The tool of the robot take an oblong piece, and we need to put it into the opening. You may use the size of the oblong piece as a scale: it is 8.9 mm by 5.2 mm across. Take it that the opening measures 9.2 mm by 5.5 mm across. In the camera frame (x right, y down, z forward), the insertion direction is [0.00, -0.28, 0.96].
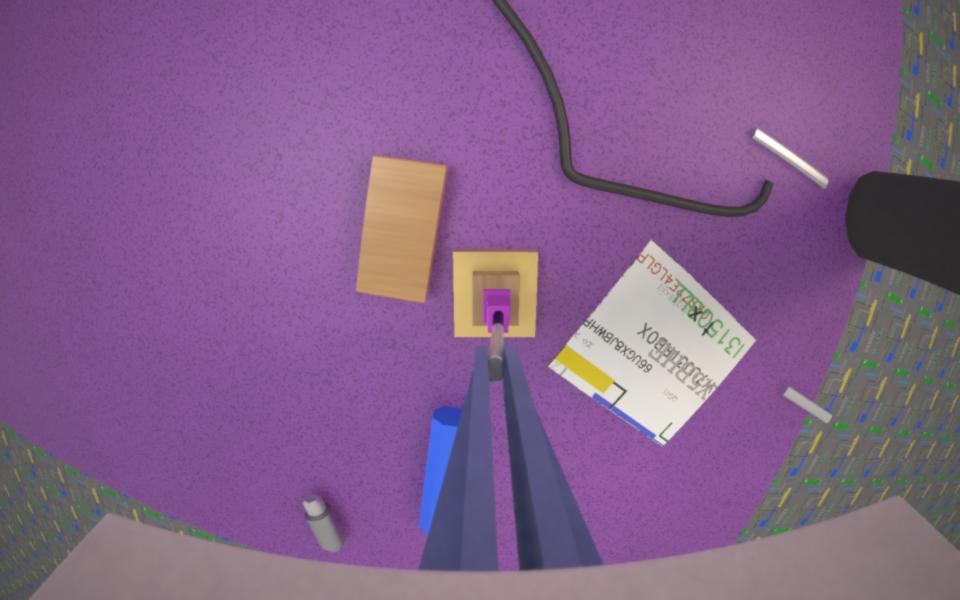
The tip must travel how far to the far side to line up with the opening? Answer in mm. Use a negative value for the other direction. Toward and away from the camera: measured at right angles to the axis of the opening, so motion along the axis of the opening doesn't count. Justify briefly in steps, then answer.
Tip at (497, 332), opening at (498, 319)
Gap along the axis ≈ 11.0 mm
Pushed straight in, it lands at (496, 324)
Its miss has a component of 4.9 px to the far side
Scale that way ≈ 1.92 px/mm
Offset = 4.9 / 1.92 = 2.6 mm
=> -2.6
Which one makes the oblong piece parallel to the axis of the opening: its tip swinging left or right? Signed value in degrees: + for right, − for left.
-2
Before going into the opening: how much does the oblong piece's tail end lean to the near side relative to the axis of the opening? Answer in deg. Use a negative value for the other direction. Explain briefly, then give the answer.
If it were straight, the oblong piece would be seen about 21° from end-on
It's seen about 9° from end-on
Its tail end leans 21 - 9 = 12° to the near side, so its tip points to the far side
=> 12
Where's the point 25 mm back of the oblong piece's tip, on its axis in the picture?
(497, 342)
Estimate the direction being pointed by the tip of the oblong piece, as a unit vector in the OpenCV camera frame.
[0.05, -0.09, 0.99]
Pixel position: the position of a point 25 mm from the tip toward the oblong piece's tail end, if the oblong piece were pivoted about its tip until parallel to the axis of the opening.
(500, 353)
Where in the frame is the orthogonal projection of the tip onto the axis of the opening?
(499, 327)
